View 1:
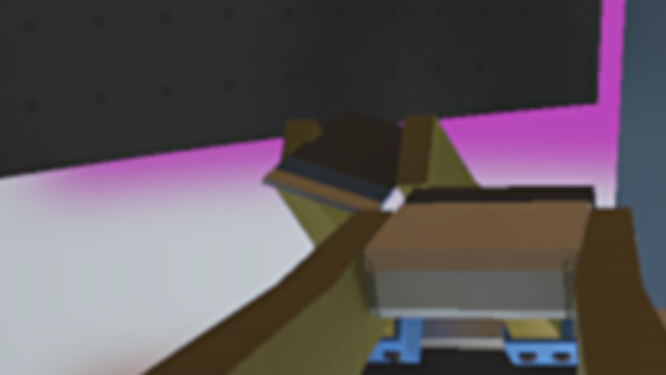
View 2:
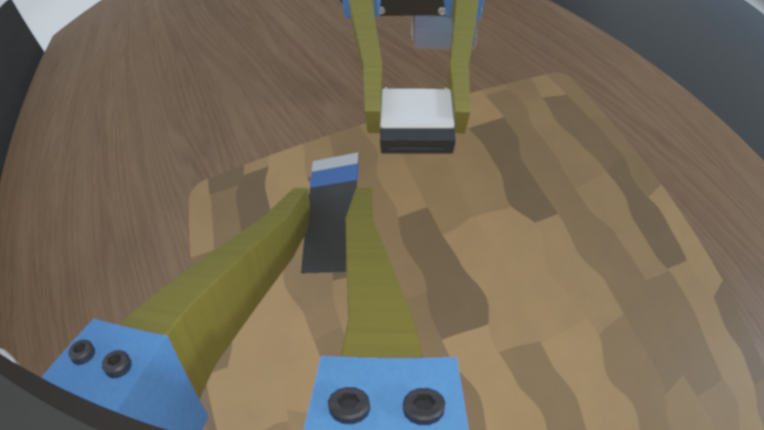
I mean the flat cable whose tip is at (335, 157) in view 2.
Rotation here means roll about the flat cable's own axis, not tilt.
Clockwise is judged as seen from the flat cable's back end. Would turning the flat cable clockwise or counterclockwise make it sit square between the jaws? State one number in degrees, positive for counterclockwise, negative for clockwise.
-19

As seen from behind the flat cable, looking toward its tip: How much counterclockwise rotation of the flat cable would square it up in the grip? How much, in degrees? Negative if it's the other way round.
-19

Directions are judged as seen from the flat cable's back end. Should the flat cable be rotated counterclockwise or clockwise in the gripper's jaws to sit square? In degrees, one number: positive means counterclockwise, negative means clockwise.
-19

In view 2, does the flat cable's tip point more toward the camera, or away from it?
Away

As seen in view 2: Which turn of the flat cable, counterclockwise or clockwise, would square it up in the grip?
Clockwise
